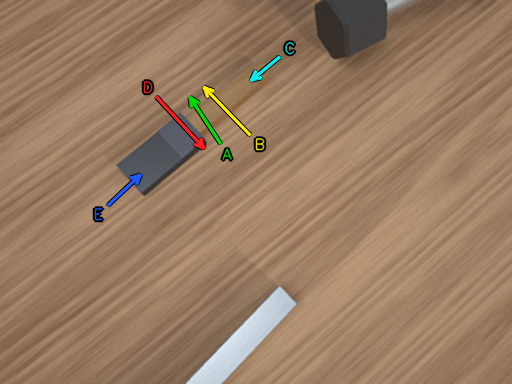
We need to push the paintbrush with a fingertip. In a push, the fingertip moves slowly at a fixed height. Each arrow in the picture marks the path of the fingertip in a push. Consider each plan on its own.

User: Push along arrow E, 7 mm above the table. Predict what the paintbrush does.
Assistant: It slides along with almost no turn.

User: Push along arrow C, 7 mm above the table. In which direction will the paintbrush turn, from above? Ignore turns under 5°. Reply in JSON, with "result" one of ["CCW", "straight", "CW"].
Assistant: {"result": "straight"}
